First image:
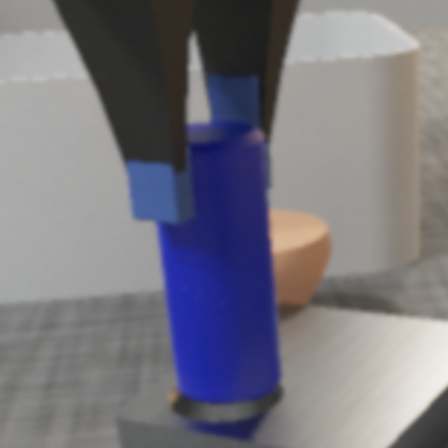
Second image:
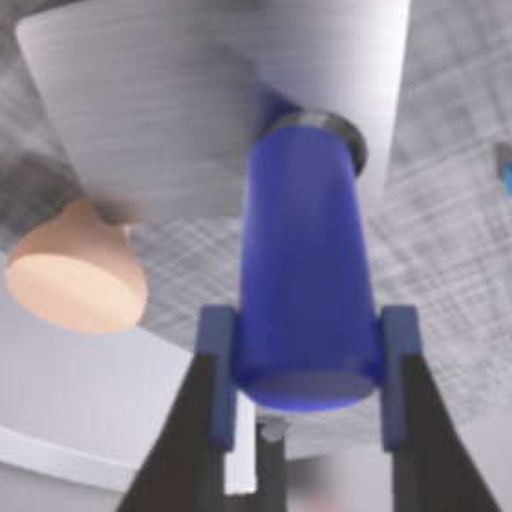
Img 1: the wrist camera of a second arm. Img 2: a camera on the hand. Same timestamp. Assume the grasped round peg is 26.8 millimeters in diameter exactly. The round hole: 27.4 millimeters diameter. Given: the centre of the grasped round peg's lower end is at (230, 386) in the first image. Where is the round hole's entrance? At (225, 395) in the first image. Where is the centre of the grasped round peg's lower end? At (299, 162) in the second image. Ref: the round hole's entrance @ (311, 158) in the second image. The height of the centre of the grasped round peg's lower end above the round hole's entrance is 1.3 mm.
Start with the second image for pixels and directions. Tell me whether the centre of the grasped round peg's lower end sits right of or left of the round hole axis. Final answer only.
Left
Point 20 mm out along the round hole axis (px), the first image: (217, 319)
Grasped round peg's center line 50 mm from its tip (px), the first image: (209, 183)
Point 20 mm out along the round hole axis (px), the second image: (315, 213)
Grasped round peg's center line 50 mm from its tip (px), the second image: (308, 337)
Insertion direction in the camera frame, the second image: [-0.05, -0.81, 0.59]
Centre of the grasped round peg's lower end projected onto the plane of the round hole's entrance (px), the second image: (299, 159)
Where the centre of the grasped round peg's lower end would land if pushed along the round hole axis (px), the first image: (231, 390)
